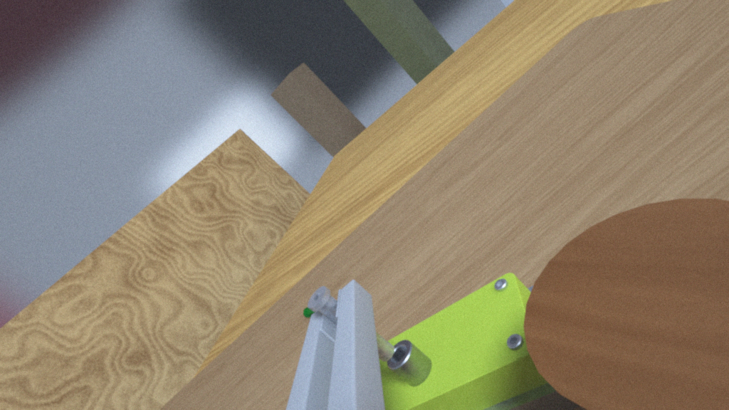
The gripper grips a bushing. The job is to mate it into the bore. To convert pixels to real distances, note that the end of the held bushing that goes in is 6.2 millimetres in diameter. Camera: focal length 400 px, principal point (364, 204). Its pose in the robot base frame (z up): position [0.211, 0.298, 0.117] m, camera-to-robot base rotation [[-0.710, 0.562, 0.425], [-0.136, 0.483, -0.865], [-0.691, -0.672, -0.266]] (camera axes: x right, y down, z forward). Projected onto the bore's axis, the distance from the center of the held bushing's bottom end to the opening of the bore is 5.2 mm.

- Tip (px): (387, 353)
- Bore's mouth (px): (398, 353)
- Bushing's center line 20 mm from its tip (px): (347, 321)
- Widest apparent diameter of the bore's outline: 19 px
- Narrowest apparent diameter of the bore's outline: 11 px
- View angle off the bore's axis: 58 degrees
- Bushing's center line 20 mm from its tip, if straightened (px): (347, 318)
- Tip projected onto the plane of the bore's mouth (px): (397, 361)

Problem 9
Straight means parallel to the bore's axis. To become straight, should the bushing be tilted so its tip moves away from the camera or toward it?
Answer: It should be tilted so its tip moves toward the camera.

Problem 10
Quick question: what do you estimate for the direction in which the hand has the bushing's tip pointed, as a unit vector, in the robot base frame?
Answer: [0.01, -0.06, -1.00]

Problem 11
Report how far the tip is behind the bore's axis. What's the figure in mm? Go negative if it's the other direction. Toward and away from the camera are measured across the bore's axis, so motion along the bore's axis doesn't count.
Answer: -3

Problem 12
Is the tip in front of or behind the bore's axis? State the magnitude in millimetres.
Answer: In front, 3 mm

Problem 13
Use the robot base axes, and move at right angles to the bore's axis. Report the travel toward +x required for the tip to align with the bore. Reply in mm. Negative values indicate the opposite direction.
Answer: 0

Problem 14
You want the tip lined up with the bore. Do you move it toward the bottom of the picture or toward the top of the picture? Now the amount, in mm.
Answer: Up, 2 mm

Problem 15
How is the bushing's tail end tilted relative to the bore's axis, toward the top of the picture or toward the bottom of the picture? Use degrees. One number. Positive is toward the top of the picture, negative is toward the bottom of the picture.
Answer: -2

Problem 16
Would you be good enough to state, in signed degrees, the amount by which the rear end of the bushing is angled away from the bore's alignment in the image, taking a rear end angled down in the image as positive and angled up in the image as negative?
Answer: +2°
